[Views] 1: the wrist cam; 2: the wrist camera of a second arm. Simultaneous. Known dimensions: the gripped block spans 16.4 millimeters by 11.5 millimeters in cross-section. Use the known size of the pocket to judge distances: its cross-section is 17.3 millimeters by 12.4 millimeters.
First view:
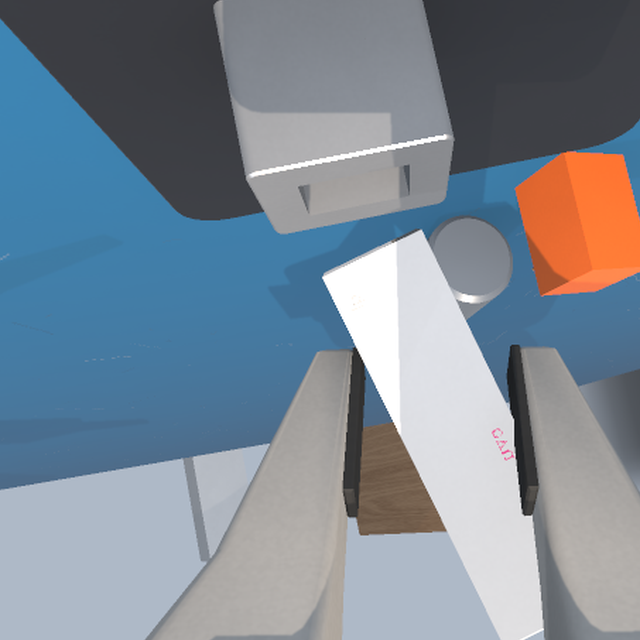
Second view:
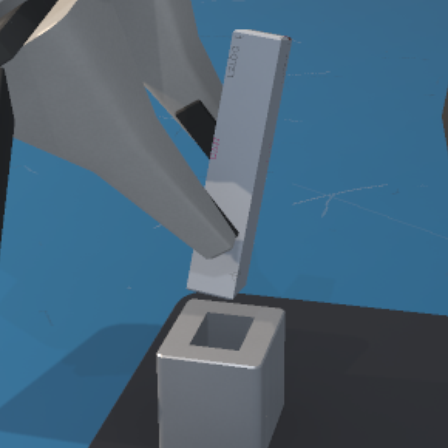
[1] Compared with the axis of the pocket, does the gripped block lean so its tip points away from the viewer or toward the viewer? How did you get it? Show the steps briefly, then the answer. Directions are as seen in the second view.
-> If it were straight, the gripped block would be seen about 63° from end-on
It's seen about 76° from end-on
Its back end leans 76 - 63 = 13° away from the viewer, so its tip points toward the viewer
Final answer: toward
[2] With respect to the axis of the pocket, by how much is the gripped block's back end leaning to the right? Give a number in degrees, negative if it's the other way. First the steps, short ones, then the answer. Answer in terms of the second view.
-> Tip at x=216, y=288
50 mm back along its center line: x=253, y=86
If it were straight, that would be at x=214, y=92
The difference has a component of 40.3 px to the right
At about 4.27 px/mm, that's 40.3 / 4.27 = 9.4 mm
Its back end leans asin(9.4 / 50) = 11° that way, so its tip points to the left
Final answer: +11
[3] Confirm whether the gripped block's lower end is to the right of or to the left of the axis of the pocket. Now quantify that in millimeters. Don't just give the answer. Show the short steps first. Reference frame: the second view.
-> Tip at x=216, y=288, pocket at x=222, y=330
Gap along the axis ≈ 11.4 mm
Pushed straight in, it lands at x=217, y=330
Its miss has a component of 5.7 px to the left
Scale that way ≈ 4.06 px/mm
Offset = 5.7 / 4.06 = 1.4 mm
Final answer: 1.4 mm left
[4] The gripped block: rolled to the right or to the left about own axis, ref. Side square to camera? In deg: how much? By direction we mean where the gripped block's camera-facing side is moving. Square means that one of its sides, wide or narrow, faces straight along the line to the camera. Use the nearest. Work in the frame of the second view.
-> 10° left
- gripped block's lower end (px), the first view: x=371, y=256
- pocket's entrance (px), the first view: x=356, y=191
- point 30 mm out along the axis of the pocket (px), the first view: x=395, y=373
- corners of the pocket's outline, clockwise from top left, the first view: x=297, y=186, x=409, y=164, x=409, y=195, x=309, y=215
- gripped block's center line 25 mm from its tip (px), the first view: x=441, y=399
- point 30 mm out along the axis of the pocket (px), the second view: x=221, y=218
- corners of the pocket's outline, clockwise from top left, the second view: x=207, y=312, x=254, y=317, x=239, y=350, x=189, y=344
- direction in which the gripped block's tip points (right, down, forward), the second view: [-0.18, 0.98, 0.13]
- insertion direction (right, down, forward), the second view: [0.02, 0.94, 0.33]
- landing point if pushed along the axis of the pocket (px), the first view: x=356, y=187
